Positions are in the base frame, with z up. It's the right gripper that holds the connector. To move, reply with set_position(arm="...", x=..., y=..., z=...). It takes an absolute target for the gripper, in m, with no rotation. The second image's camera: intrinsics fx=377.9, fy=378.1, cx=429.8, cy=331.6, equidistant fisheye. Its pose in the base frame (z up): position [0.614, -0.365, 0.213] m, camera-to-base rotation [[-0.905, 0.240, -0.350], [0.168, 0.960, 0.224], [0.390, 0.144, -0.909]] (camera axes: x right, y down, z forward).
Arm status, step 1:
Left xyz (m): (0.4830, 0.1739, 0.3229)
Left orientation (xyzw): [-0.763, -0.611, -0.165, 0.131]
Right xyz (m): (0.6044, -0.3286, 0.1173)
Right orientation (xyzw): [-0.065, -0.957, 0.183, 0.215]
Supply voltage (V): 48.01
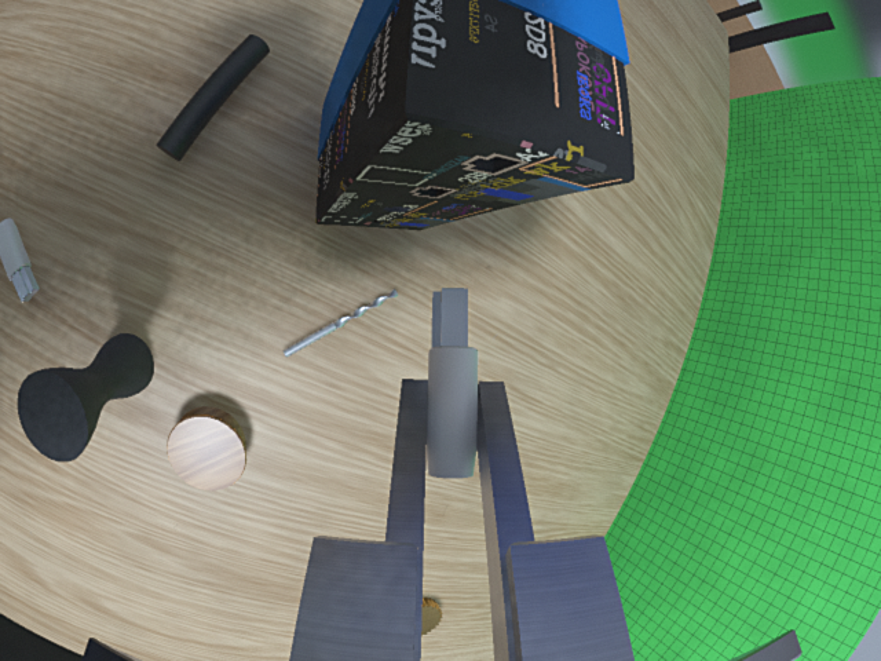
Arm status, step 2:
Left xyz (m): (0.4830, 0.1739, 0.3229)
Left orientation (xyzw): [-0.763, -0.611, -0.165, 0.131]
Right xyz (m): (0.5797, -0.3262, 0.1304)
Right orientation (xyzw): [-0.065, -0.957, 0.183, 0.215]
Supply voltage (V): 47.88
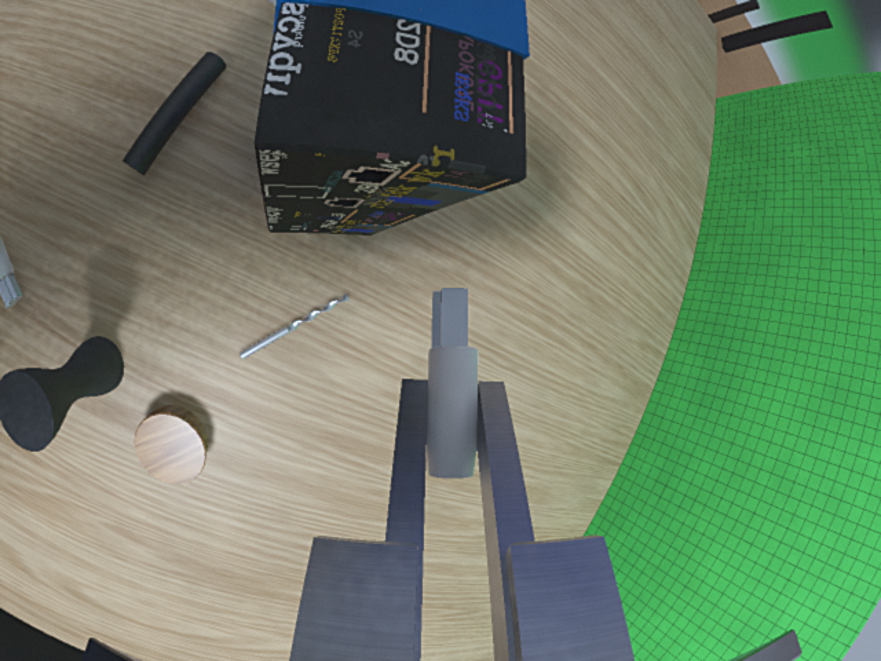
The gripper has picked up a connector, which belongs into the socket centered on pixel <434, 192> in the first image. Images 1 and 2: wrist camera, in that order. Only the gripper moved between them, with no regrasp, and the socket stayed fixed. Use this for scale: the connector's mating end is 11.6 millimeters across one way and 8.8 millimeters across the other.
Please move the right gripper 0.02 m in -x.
set_position(arm="right", x=0.5597, y=-0.3262, z=0.1304)
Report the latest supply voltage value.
47.88 V
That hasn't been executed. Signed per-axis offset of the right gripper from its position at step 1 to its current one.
(-0.0247, 0.0024, 0.0131)
